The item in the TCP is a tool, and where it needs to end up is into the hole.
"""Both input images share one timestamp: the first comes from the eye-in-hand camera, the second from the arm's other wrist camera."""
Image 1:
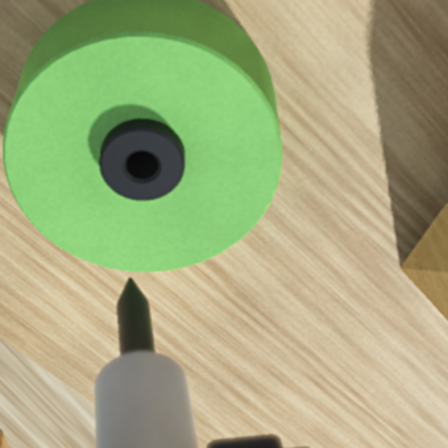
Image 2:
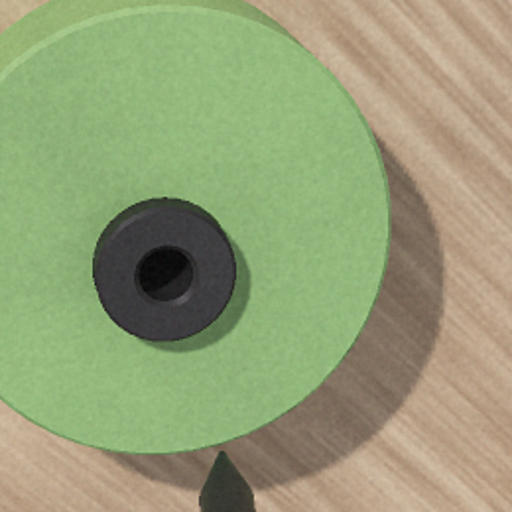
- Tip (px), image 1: (130, 279)
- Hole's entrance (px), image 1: (141, 166)
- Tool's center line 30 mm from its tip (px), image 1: (145, 428)
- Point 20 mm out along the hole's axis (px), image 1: (135, 238)
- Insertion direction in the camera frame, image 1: [0.07, -0.65, 0.76]
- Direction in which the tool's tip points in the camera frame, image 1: [-0.03, -0.55, 0.83]
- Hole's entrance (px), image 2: (166, 277)
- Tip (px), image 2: (221, 454)
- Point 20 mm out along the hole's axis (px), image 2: (195, 351)
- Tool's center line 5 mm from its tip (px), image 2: (225, 488)
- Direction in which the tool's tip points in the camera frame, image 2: [-0.03, -0.55, 0.83]
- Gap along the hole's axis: 33.9 mm
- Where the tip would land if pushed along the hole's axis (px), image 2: (168, 309)
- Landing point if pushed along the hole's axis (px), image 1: (141, 148)

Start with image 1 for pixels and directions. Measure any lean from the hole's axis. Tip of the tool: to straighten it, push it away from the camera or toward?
Toward

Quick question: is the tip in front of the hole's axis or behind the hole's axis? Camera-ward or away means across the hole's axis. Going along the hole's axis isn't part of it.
In front

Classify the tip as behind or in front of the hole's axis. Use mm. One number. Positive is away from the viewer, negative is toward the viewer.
-3.5

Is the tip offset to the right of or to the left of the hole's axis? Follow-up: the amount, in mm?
Left, 0.3 mm

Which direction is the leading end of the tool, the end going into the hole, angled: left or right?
left

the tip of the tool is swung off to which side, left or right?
left

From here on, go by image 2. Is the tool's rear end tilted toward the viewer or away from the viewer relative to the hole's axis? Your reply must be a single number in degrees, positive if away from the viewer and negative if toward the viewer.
4.4

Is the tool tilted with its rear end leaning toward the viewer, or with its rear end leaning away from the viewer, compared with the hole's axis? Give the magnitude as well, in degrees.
Away, 4.4°
